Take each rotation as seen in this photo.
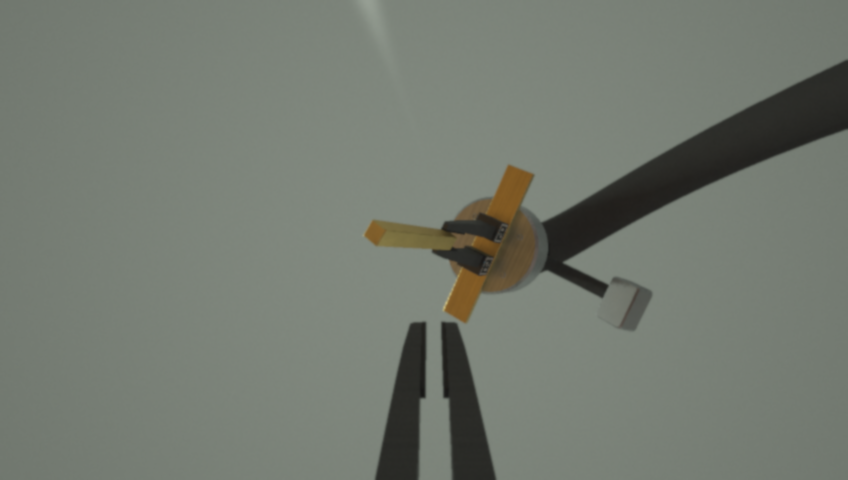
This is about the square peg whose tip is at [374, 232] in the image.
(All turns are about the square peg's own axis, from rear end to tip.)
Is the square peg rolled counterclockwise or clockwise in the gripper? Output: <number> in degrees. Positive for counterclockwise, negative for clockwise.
-10.1
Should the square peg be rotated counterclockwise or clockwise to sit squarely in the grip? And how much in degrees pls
10.1° counterclockwise
